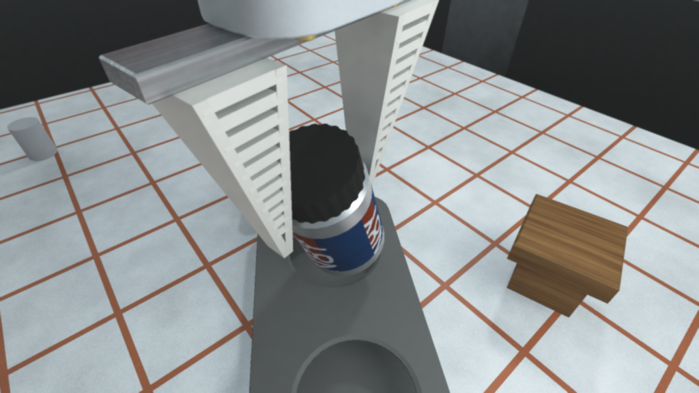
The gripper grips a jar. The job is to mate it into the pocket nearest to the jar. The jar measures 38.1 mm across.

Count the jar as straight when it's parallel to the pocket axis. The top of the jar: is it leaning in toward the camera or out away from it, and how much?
In toward the camera, 14.5 degrees

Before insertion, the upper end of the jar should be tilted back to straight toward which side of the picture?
Right

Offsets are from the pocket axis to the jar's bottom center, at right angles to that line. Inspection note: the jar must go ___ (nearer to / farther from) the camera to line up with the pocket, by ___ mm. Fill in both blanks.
Farther from, 8 mm

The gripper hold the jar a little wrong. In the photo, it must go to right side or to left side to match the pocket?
Left side
